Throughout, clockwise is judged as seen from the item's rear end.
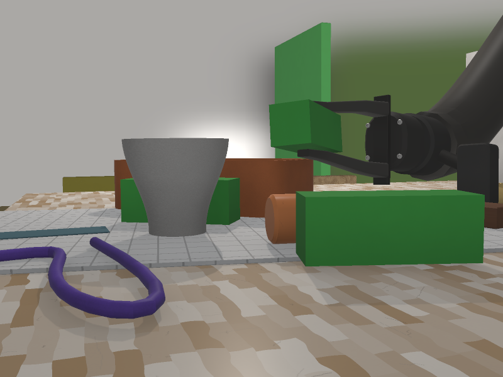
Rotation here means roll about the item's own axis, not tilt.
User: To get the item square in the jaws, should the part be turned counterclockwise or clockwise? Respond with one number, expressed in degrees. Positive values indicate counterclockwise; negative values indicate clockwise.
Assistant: 4
